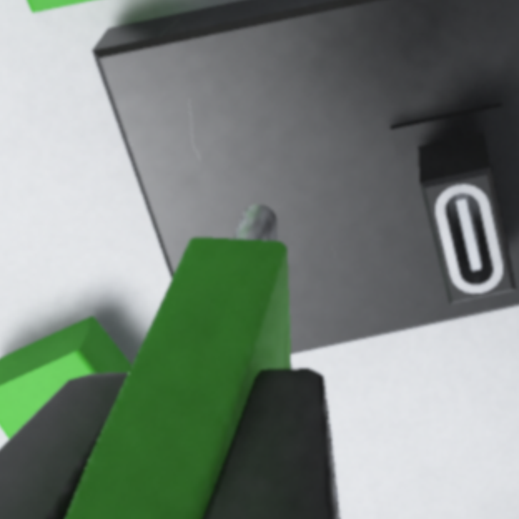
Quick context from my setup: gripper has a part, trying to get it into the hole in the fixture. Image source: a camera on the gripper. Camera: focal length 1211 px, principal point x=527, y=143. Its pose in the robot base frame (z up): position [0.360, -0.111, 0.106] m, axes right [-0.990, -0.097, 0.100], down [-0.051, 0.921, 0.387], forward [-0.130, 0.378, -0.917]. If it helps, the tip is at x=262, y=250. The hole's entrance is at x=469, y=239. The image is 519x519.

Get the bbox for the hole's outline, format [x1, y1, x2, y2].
[444, 192, 493, 285]
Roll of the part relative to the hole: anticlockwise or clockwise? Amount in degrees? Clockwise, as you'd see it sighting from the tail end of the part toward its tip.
Clockwise, 13.8°
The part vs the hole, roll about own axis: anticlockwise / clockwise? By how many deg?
Clockwise, 13.8°
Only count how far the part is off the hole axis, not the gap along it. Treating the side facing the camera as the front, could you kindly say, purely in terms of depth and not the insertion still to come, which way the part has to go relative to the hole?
Toward the back
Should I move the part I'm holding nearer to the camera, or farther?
I should move it farther.
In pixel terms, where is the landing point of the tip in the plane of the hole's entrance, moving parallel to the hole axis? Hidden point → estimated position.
x=270, y=211
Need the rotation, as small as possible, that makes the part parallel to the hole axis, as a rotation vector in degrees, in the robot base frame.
[5, -5, 0]
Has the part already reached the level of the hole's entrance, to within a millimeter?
No
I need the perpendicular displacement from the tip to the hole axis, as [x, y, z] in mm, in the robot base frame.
[-16.2, 1.8, 0.0]
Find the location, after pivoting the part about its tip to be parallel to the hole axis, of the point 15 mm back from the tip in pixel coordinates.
x=238, y=359
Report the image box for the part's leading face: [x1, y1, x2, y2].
[243, 203, 279, 295]
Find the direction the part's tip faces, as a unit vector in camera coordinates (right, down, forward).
[0.00, -0.46, 0.89]
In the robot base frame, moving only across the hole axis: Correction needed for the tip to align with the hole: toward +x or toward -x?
-x
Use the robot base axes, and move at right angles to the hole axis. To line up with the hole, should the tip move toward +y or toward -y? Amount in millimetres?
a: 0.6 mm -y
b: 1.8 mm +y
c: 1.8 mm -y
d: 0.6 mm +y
b
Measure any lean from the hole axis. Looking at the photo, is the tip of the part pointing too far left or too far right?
It's pointing too far right.
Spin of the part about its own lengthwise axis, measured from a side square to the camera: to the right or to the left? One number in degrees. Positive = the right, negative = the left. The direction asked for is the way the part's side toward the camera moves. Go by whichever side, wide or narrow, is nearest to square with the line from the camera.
-18.2
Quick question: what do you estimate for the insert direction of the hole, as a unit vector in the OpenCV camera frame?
[-0.10, -0.39, 0.92]
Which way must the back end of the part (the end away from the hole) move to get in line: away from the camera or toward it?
Toward it
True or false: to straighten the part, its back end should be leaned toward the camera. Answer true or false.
true
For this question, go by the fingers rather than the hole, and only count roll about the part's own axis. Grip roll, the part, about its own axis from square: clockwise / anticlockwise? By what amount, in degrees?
Clockwise, 5.2°
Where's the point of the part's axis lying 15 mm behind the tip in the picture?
x=217, y=375
